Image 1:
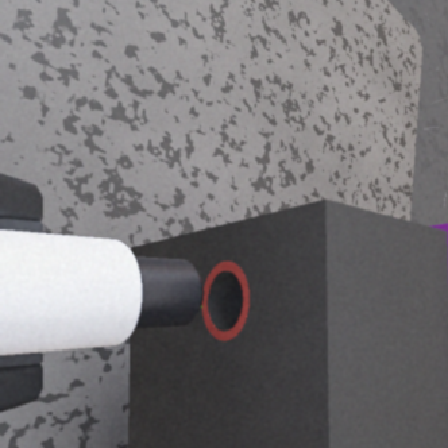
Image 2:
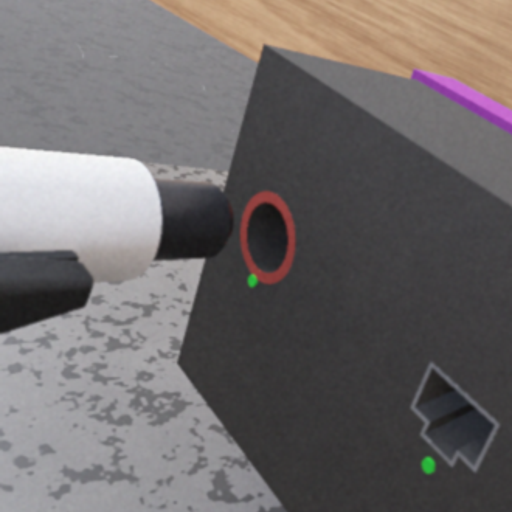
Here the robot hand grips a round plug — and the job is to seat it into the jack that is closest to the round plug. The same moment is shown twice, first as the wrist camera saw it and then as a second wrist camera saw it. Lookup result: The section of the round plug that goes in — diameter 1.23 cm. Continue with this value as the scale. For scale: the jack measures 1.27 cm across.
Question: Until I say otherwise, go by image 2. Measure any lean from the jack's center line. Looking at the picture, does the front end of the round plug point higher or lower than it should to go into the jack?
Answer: lower
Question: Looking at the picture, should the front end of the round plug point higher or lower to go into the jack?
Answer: higher
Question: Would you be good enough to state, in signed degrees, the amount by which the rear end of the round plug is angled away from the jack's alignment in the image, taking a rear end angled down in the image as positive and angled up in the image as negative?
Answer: -2°
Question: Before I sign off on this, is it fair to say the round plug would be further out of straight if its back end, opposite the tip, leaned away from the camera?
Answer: No
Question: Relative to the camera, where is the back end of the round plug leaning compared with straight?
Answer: Toward the camera
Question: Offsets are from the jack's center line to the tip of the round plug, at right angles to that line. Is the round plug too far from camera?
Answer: No
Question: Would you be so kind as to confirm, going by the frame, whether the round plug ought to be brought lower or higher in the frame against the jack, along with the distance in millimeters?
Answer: Lower, 3.3 mm
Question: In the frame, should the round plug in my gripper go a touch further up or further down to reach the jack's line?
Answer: down
